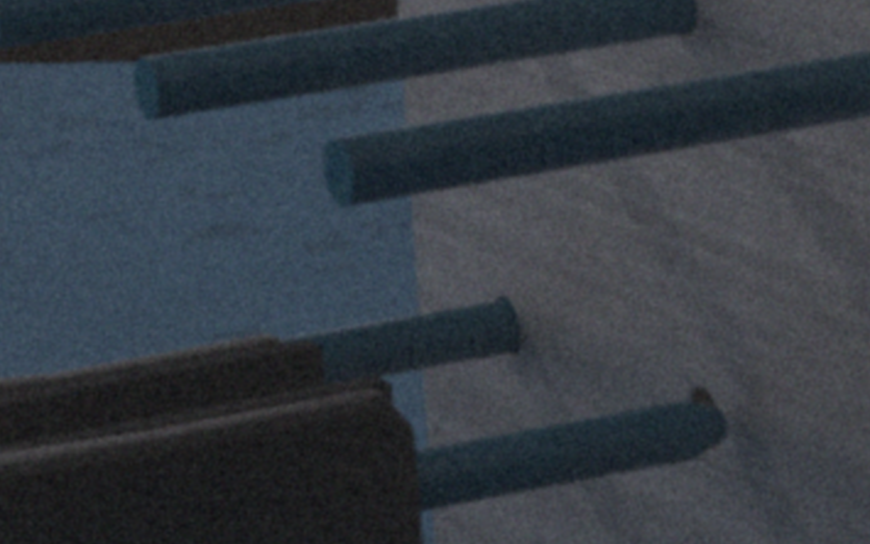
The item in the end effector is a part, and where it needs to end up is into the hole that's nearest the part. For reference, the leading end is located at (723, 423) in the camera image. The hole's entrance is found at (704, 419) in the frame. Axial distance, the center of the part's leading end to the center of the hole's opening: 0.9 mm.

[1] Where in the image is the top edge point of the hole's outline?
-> (697, 388)
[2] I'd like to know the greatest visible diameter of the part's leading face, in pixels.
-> 30 px
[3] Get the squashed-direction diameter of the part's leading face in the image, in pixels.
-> 8 px
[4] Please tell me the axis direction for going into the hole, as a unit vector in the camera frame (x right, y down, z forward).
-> [0.95, -0.13, 0.29]
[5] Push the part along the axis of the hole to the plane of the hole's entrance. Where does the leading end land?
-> (734, 421)
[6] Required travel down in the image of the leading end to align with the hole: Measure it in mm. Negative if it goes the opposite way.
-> -0.5
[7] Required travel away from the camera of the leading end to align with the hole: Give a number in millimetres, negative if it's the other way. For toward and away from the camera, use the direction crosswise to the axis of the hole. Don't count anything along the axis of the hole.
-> 4.2
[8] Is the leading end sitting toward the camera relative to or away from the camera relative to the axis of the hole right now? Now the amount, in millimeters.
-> Toward, 4.2 mm
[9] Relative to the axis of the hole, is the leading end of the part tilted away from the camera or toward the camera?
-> Toward
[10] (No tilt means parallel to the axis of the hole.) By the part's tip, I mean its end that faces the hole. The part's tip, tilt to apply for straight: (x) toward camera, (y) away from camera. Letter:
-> y
